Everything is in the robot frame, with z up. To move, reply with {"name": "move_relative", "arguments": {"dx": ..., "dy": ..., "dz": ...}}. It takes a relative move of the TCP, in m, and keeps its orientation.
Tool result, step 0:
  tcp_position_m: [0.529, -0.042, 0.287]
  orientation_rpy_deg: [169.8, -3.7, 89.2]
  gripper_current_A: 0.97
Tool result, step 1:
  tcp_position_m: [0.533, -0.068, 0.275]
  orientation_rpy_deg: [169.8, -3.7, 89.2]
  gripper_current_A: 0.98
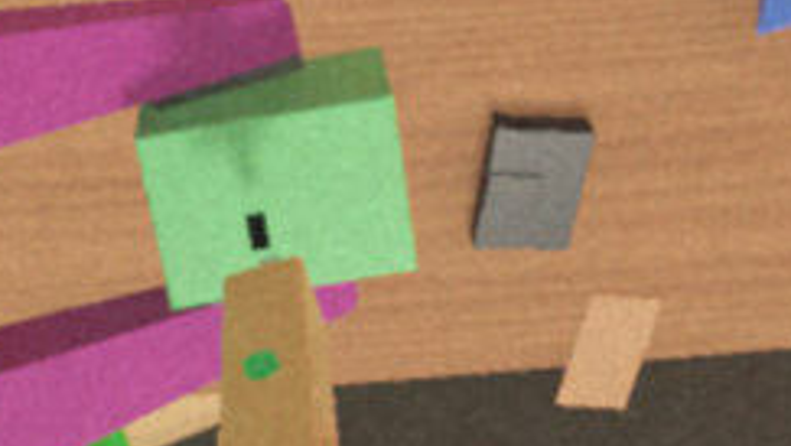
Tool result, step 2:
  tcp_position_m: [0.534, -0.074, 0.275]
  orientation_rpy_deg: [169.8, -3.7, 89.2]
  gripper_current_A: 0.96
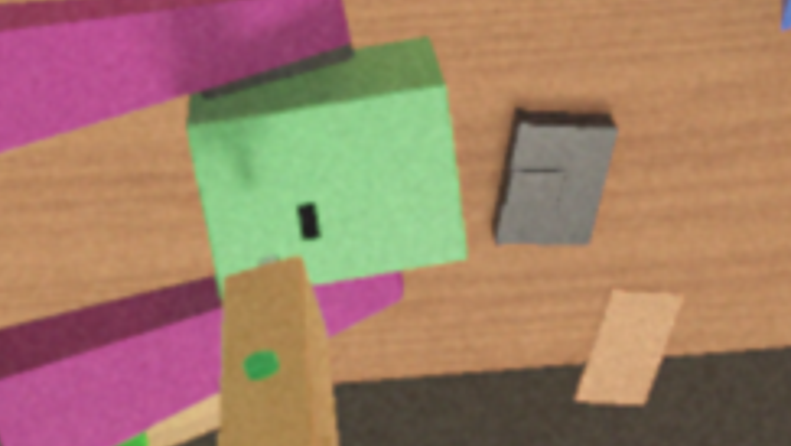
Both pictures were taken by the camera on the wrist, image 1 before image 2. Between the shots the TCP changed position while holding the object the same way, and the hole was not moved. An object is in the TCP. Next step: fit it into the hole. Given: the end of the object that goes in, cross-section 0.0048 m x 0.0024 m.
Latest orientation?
[169.8, -3.7, 89.2]
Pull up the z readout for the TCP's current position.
0.275 m
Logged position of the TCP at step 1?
[0.533, -0.068, 0.275]
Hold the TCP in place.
{"name": "move_relative", "arguments": {"dx": 0.000, "dy": 0.000, "dz": 0.000}}
